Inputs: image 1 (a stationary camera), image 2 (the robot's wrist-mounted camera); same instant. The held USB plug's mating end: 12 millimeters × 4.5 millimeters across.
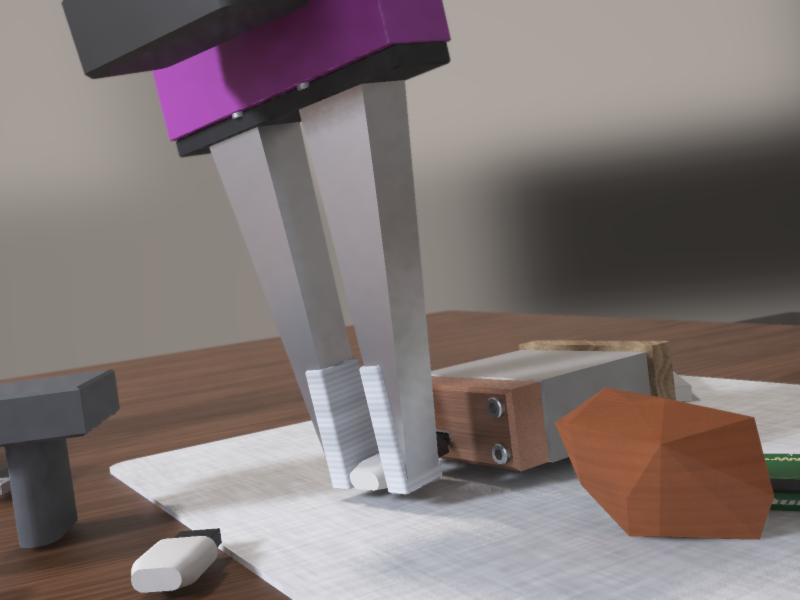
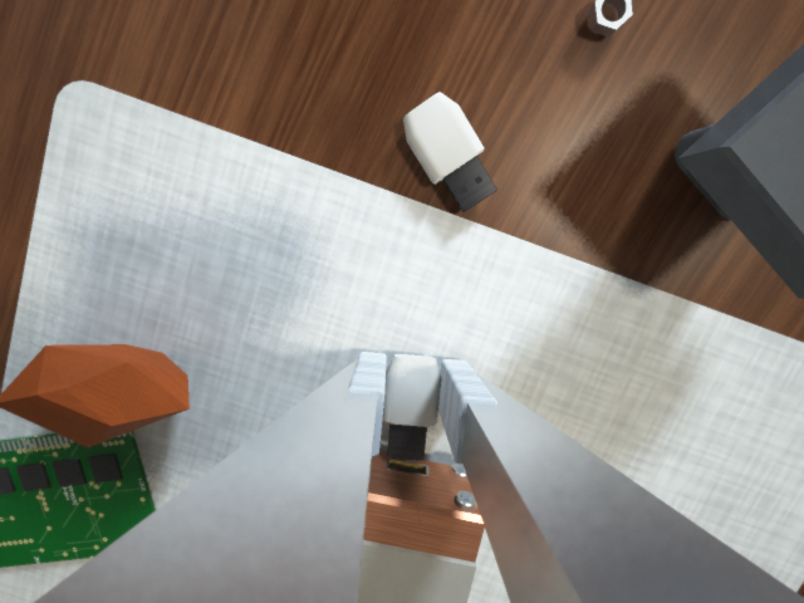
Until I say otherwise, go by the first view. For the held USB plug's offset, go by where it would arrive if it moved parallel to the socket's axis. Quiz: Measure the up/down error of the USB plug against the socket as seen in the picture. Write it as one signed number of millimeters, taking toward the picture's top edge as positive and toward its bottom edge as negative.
-2.1 mm
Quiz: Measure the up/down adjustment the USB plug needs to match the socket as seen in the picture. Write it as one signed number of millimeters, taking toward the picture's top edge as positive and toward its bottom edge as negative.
+2.1 mm
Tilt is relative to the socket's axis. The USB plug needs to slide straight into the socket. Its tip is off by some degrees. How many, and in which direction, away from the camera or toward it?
4 degrees, away from the camera.
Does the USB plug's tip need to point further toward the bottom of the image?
Yes
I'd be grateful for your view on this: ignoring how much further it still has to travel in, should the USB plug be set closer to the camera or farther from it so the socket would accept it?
farther
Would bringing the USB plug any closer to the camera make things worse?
Yes
